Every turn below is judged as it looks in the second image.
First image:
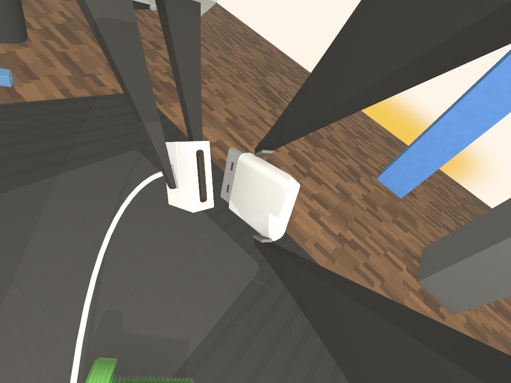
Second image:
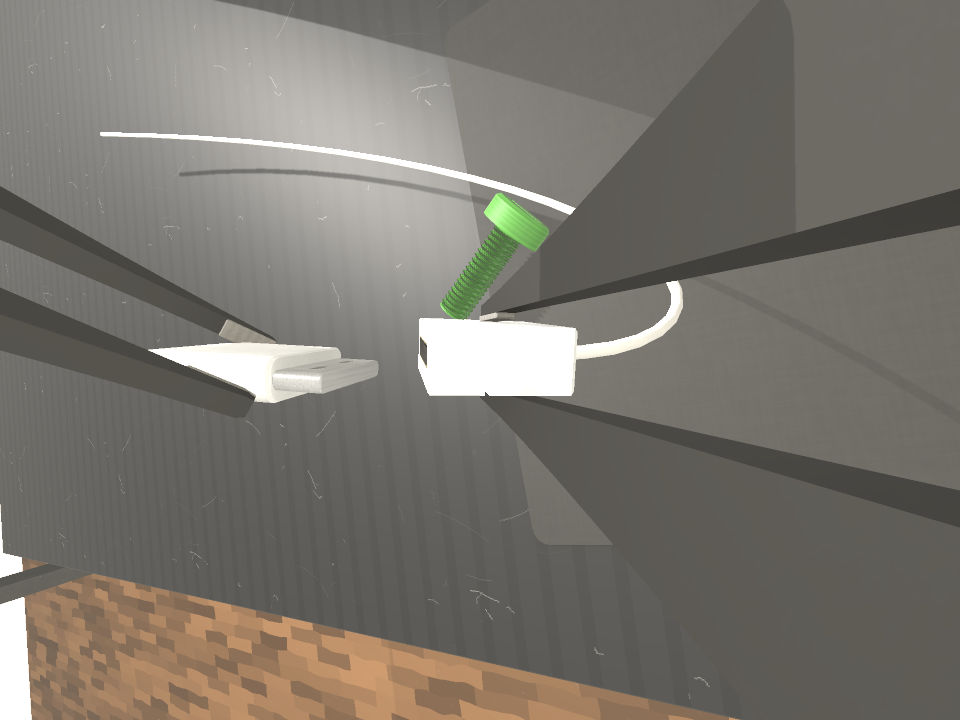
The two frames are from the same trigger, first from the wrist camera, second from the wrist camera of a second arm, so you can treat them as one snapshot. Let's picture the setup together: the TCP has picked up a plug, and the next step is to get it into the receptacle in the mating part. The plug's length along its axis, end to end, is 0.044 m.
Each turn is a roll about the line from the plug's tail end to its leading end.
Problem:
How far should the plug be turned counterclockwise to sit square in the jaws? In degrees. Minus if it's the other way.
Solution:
12.8

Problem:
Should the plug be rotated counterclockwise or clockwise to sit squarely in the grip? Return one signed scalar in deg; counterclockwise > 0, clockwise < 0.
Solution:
12.8
